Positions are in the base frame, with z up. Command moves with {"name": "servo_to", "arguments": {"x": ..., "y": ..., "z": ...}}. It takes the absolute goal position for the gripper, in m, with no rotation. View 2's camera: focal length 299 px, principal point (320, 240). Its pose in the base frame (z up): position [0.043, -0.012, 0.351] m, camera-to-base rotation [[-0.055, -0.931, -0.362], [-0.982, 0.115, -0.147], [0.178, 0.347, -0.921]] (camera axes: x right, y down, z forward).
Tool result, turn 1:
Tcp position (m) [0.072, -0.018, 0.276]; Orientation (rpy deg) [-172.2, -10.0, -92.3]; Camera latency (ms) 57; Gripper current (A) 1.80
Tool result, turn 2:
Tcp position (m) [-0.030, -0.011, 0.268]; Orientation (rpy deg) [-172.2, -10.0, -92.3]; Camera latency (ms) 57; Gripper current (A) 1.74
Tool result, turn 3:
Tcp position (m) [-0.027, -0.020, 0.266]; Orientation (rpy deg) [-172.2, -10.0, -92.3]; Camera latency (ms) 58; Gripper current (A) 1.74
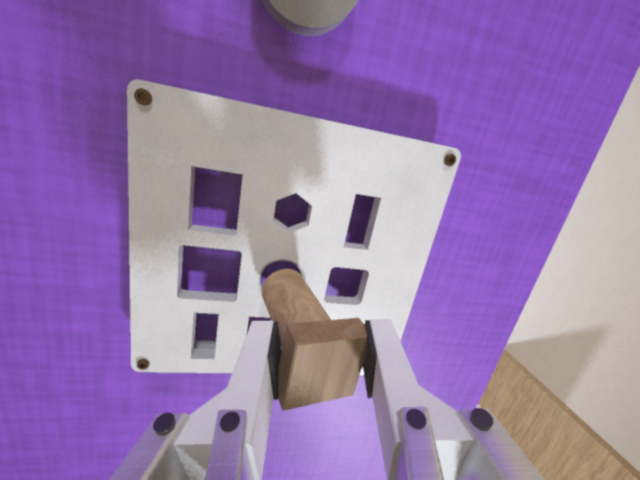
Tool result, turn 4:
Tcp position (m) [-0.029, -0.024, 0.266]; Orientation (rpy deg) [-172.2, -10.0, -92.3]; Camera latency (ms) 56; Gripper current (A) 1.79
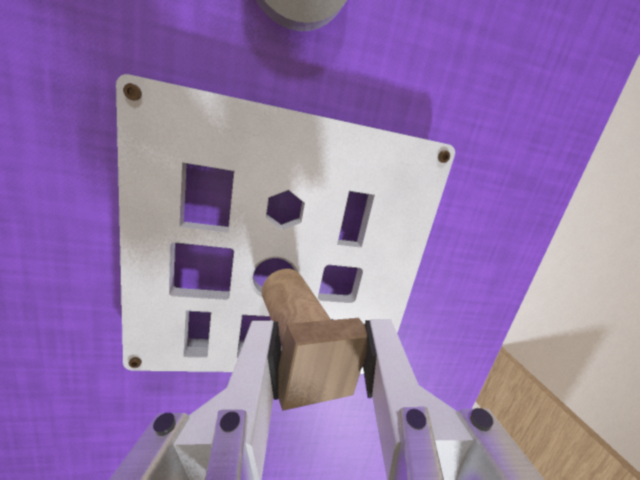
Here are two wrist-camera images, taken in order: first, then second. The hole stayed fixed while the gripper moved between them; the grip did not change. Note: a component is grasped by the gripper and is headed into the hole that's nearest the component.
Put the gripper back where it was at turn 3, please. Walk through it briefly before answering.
Now at [-0.029, -0.024, 0.266]
Move by [0.002, 0.004, 0.000]
x: -0.029 + 0.002 = -0.027
y: -0.024 + 0.004 = -0.020
z: 0.266 + 0.000 = 0.266
Final answer: {"name": "servo_to", "arguments": {"x": -0.027, "y": -0.020, "z": 0.266}}
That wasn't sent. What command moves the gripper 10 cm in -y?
{"name": "servo_to", "arguments": {"x": -0.029, "y": -0.124, "z": 0.266}}
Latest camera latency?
56 ms
